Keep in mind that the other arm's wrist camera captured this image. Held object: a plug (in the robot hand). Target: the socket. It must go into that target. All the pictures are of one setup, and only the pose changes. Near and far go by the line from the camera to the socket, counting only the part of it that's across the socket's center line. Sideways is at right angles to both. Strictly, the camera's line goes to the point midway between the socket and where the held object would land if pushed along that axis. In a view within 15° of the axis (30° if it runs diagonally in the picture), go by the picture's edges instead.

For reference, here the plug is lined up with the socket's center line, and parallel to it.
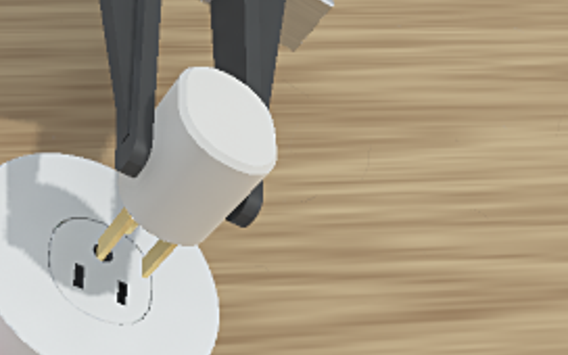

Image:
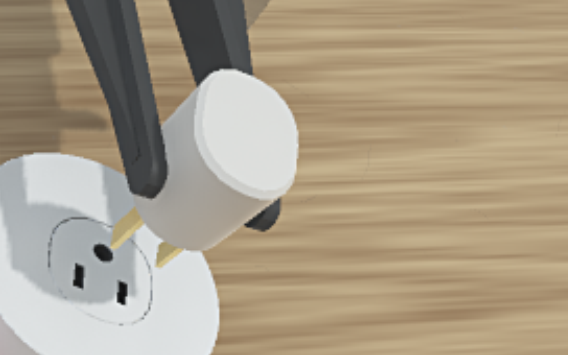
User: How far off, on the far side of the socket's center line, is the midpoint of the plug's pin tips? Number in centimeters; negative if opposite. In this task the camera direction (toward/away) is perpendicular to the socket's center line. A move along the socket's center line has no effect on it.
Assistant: 0.22
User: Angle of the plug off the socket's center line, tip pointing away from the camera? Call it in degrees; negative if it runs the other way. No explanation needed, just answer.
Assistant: 11
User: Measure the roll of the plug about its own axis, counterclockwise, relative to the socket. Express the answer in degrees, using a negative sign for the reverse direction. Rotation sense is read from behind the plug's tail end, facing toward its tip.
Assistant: 0
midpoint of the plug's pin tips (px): [139, 230]
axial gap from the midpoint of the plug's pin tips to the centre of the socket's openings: 1.60 cm

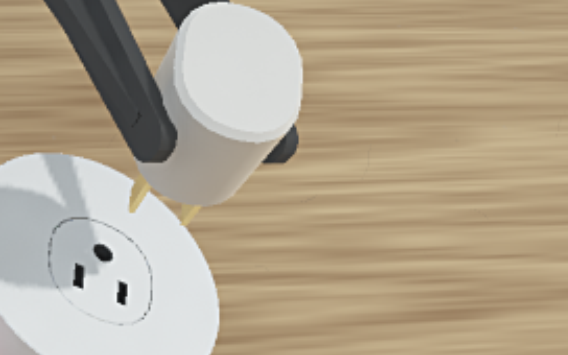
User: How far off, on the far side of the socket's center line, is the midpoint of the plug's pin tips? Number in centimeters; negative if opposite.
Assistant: 0.11
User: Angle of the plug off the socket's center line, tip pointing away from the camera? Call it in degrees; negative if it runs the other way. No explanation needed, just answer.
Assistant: 20
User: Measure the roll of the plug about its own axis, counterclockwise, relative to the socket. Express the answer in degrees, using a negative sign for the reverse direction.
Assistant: 2
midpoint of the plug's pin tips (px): [160, 188]
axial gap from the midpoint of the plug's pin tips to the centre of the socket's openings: 3.04 cm

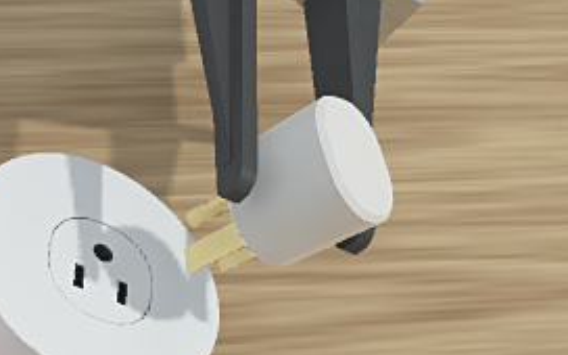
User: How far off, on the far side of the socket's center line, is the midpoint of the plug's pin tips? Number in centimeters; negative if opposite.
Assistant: 1.01
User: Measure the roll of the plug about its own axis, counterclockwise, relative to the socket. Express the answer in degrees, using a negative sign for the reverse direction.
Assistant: 30
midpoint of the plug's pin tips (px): [198, 241]
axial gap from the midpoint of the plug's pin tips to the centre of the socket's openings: 1.96 cm

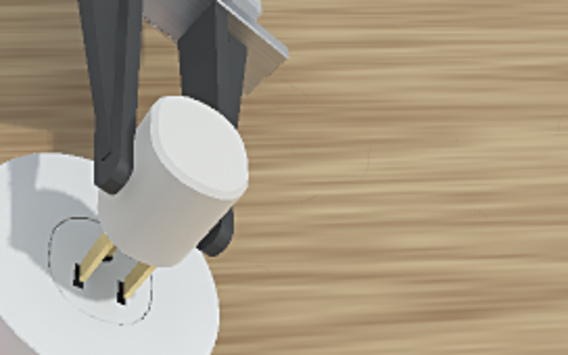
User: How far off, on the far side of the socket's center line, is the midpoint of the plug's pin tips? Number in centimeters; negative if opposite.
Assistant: -0.02
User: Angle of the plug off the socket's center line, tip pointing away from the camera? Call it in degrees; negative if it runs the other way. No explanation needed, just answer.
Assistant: 0
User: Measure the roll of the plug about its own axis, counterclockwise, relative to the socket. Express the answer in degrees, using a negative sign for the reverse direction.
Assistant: 0
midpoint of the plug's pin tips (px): [105, 266]
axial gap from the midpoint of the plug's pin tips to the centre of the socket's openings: 0.19 cm

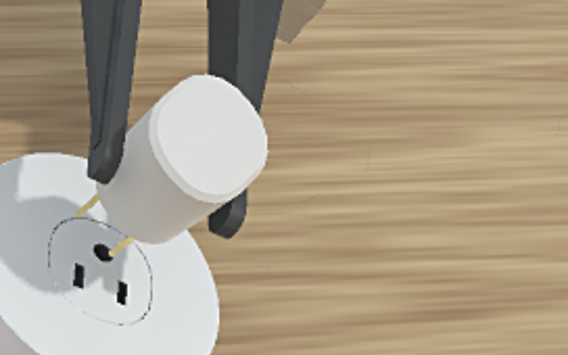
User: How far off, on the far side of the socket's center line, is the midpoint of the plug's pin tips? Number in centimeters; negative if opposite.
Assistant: 0.45
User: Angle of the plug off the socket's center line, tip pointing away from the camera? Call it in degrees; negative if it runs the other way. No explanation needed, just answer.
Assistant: 16
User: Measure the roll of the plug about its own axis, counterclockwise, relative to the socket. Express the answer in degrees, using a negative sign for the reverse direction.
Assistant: -32
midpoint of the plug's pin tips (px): [113, 217]
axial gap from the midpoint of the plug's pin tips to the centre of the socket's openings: 1.19 cm

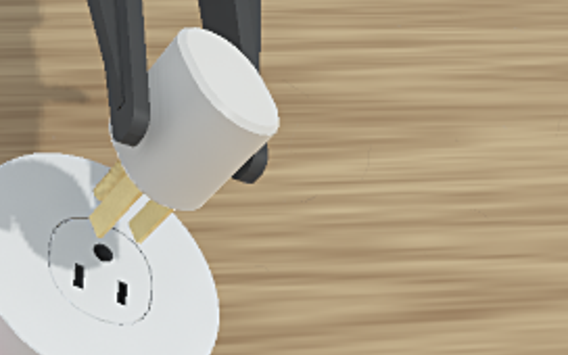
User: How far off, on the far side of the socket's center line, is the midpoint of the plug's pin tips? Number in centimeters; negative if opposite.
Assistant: 0.02
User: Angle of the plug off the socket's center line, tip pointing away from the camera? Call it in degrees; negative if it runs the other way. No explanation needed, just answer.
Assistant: -6
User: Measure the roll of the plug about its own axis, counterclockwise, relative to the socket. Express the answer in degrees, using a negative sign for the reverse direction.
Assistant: 24
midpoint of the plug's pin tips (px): [107, 214]
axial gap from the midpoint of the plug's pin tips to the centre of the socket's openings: 1.51 cm

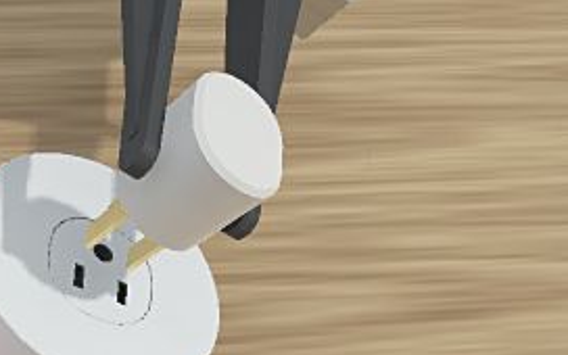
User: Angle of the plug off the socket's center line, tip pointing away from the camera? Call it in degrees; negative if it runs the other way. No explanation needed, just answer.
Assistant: 3
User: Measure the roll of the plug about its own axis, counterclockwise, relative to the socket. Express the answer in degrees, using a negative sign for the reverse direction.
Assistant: 0
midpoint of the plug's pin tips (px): [110, 232]
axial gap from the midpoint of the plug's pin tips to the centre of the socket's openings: 1.31 cm
